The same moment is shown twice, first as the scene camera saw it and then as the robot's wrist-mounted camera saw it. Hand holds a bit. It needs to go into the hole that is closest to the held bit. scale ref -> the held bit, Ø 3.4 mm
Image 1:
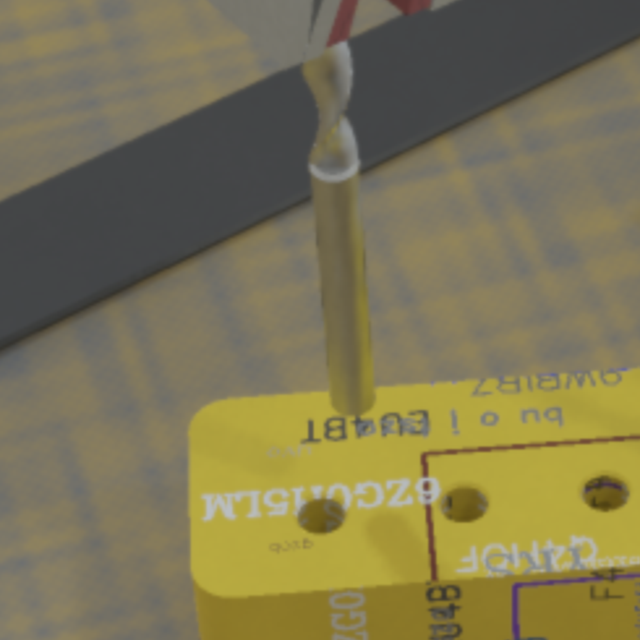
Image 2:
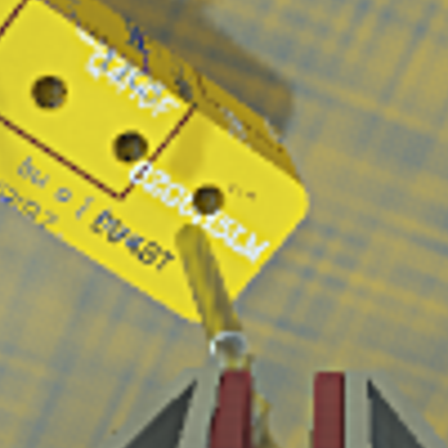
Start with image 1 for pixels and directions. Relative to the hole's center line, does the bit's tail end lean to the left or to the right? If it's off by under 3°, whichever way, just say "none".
none

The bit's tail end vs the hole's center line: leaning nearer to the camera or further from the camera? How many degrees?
2° nearer

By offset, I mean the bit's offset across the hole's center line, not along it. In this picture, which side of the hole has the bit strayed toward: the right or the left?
It has strayed toward the right.

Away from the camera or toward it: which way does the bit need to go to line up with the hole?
toward

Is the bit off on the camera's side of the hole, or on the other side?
the other side
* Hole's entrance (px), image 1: (321, 513)
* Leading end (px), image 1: (353, 402)
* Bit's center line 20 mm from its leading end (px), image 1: (338, 213)
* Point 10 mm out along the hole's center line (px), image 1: (313, 423)
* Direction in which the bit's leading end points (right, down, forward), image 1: [-0.01, 0.71, 0.71]
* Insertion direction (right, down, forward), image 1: [-0.01, 0.74, 0.68]
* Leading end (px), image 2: (189, 237)
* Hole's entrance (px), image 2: (208, 201)
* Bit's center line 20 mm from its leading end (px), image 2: (220, 323)
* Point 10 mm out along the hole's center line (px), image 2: (220, 240)
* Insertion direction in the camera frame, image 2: [-0.21, -0.42, 0.88]
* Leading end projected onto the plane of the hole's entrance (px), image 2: (179, 196)
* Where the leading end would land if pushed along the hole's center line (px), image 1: (360, 497)

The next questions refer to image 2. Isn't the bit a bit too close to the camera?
Yes

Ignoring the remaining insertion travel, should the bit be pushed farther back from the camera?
Yes.
